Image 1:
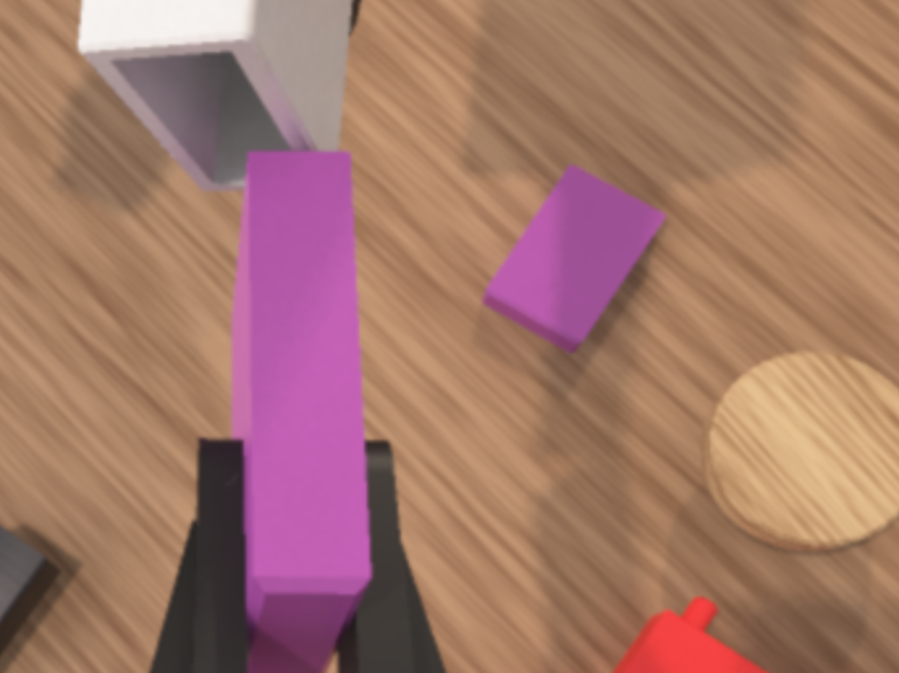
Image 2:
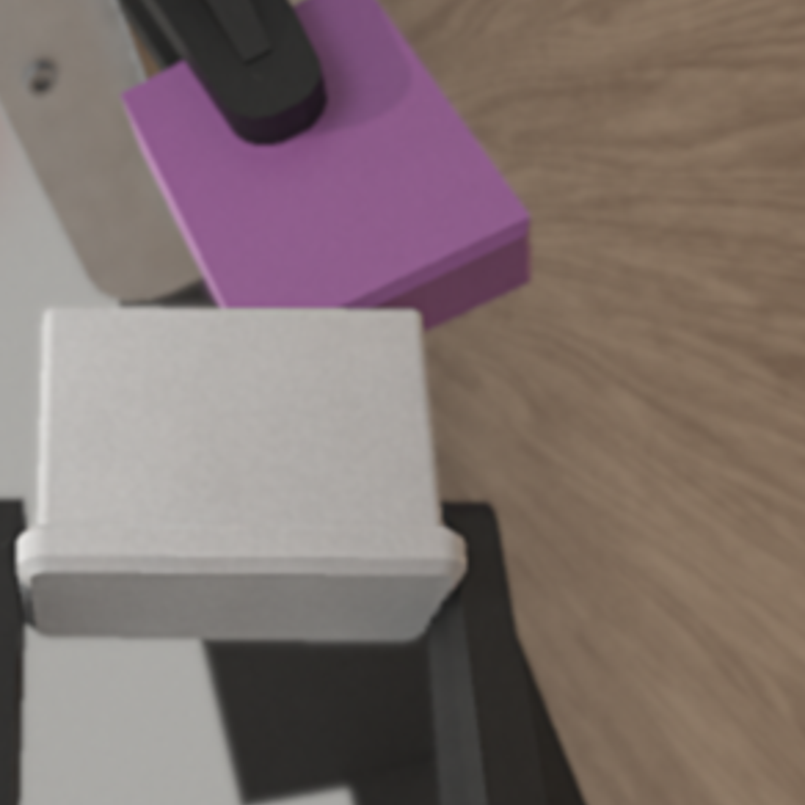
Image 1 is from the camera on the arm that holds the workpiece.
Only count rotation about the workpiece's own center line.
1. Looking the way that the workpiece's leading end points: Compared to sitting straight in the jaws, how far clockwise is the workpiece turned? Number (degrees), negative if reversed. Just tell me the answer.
0
